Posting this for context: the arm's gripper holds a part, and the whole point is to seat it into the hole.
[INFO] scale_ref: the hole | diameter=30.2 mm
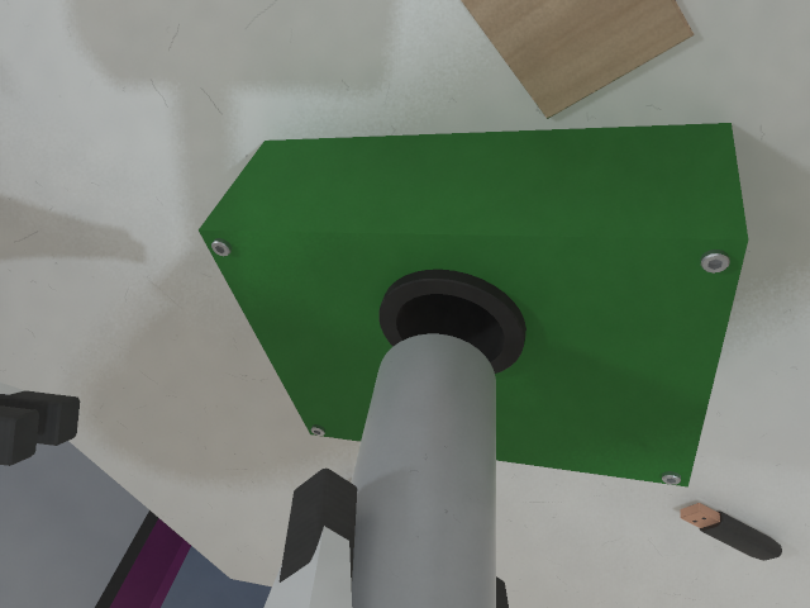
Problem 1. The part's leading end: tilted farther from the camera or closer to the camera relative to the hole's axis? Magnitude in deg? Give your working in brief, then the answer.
If it were straight, the part would be seen about 55° from end-on
It's seen about 40° from end-on
Its rear end leans 55 - 40 = 15° closer to the camera, so its leading end points farther from the camera
Final answer: 15° farther
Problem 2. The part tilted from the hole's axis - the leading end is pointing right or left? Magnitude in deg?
6° left
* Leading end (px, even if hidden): [437, 376]
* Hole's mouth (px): [449, 333]
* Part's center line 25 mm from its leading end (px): [428, 448]
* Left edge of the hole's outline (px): [396, 317]
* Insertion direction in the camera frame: [0.27, -0.72, 0.64]
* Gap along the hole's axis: 15.0 mm
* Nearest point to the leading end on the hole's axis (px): [436, 376]
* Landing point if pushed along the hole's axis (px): [449, 333]
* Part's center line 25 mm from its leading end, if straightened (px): [412, 462]
